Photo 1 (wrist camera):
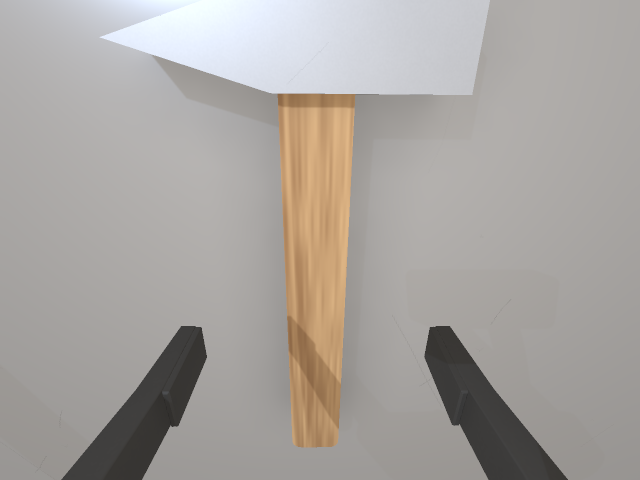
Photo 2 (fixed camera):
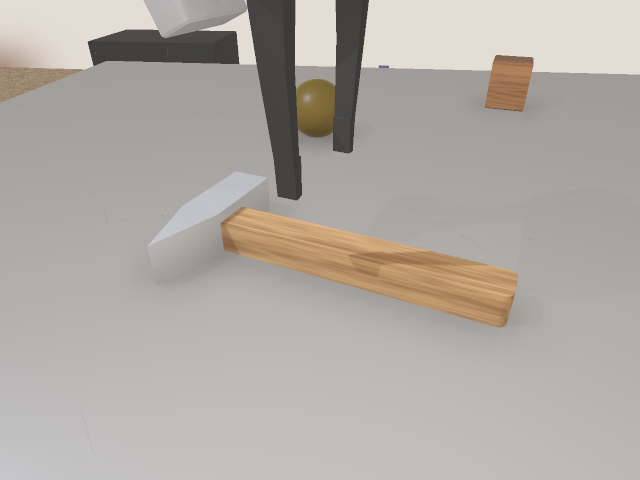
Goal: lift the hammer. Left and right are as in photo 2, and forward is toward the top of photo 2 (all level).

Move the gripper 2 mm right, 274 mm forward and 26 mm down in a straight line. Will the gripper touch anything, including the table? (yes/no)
yes
